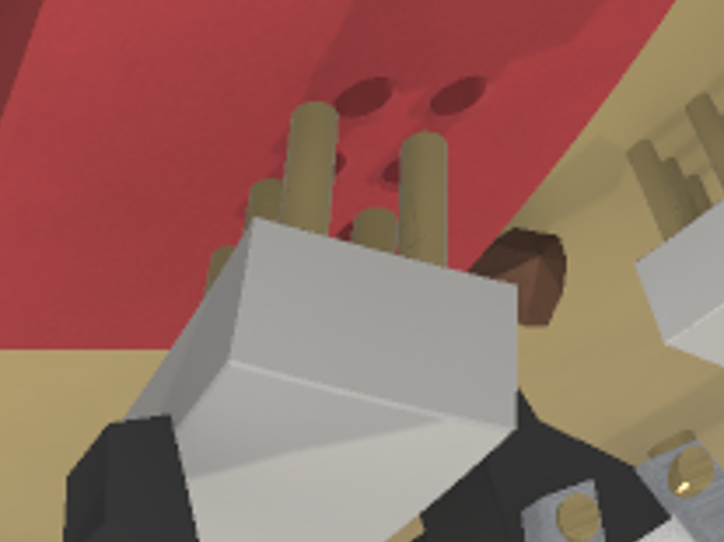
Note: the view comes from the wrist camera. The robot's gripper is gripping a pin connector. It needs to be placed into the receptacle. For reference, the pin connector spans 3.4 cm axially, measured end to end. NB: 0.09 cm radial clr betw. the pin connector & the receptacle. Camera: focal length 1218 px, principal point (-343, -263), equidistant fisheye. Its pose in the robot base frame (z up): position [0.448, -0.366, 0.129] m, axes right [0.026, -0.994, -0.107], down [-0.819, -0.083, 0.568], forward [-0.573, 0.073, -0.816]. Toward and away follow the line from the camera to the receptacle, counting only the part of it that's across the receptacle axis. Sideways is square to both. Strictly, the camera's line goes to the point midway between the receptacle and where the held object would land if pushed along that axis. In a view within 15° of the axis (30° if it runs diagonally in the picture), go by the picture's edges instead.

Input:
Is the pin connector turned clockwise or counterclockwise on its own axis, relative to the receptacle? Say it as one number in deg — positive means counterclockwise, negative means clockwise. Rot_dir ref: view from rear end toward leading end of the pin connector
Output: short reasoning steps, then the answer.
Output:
Across its leading end, its midline runs from (257, 189) to (389, 225)
Matched to the receptacle, that would run from (257, 188) to (388, 226)
So it's rolled about 1° counterclockwise
Final answer: 1

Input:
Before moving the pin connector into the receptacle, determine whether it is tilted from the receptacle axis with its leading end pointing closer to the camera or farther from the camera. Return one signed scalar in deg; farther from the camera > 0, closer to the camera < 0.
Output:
13

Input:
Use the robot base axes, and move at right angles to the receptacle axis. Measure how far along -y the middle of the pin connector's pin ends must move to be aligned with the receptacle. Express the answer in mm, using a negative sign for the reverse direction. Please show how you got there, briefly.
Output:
Move right ≈ 5.4 mm, along [0.57, -0.82, 0.00]
Move farther from the camera ≈ 5.8 mm, along [-0.82, -0.57, 0.00]
y: 5.4 × -0.82 + 5.8 × -0.57 = -7.7 mm
Final answer: 7.7

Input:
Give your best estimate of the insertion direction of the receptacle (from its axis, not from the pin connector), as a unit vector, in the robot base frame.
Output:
[0.00, 0.00, -1.00]

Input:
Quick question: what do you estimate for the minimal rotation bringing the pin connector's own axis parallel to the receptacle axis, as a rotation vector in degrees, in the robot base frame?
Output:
[21, -1, 0]

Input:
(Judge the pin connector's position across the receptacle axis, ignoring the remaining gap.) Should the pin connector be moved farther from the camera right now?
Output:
Yes

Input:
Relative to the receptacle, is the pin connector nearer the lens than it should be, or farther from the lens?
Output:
Nearer

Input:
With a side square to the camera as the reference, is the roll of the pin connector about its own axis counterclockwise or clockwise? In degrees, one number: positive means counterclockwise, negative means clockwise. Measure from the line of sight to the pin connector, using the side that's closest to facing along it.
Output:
-19

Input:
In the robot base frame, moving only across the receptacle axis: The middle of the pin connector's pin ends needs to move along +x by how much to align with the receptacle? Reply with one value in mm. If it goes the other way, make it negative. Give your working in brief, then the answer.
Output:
Move right ≈ 5.4 mm, along [0.57, -0.82, 0.00]
Move farther from the camera ≈ 5.8 mm, along [-0.82, -0.57, 0.00]
x: 5.4 × 0.57 + 5.8 × -0.82 = -1.7 mm
Final answer: -1.7

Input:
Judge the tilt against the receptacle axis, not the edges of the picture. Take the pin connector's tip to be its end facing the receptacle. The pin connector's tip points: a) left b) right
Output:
b

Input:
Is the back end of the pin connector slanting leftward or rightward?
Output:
It slants leftward.

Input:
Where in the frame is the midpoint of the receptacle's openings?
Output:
(366, 172)

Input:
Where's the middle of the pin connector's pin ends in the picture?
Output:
(323, 208)

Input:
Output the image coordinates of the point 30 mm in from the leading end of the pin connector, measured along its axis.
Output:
(287, 463)

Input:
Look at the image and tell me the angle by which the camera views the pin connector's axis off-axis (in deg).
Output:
50 deg

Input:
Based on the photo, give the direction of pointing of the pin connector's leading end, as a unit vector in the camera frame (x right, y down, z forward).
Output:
[0.45, -0.48, 0.75]

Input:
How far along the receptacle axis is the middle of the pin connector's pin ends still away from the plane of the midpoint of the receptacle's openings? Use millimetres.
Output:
5.6 mm

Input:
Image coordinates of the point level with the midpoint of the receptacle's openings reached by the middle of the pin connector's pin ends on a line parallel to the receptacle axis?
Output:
(311, 165)

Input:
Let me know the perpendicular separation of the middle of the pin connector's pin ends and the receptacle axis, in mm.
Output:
7.9 mm
